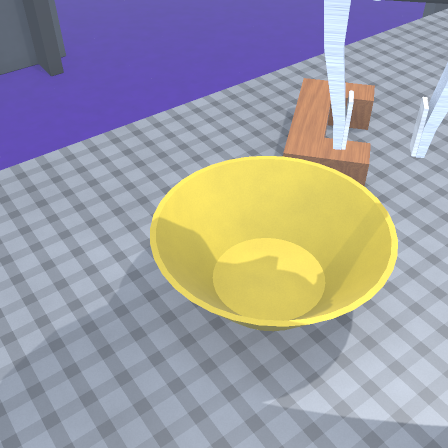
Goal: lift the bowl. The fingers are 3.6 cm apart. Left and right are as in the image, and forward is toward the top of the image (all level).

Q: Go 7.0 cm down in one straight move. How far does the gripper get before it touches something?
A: About 4.9 cm
